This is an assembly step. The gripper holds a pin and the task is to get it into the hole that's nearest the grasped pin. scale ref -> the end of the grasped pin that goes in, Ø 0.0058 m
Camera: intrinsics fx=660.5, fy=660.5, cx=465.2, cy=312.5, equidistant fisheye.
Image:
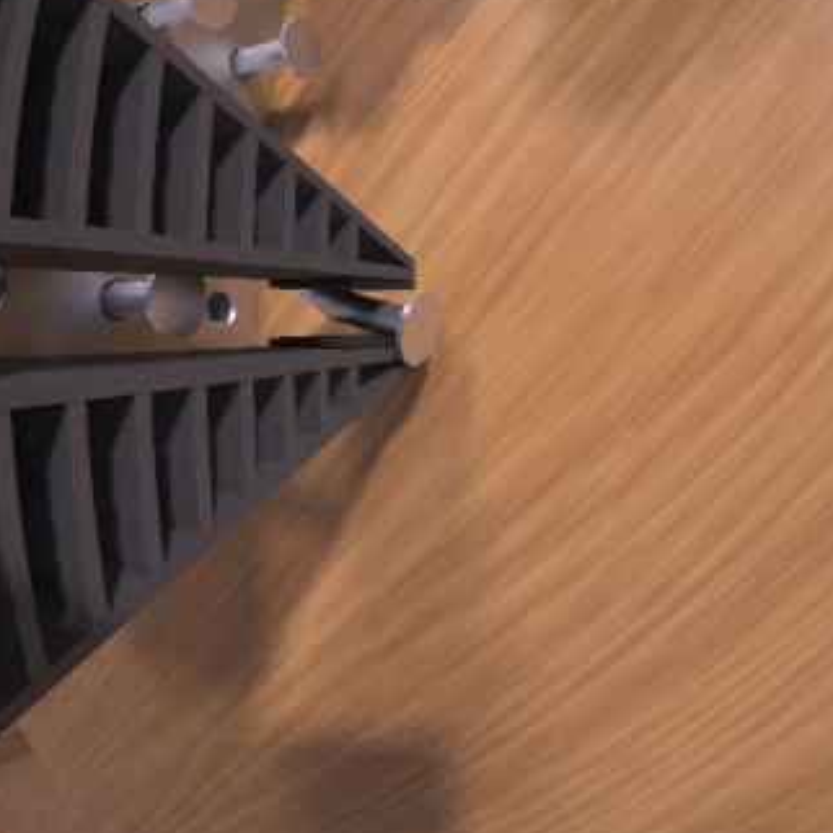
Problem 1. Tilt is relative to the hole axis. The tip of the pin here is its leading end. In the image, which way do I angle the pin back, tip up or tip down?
Tip down
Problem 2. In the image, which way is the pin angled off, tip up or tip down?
Tip up
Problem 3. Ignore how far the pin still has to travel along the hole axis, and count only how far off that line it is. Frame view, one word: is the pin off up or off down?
up
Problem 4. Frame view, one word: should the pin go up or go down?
down
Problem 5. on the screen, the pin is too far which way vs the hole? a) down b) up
b
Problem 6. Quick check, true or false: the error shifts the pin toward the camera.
True
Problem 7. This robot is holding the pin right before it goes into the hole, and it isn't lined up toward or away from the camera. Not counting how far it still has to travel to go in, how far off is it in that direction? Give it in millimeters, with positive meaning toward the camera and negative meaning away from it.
+1.7 mm
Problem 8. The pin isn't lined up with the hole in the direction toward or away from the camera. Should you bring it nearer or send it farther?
Farther
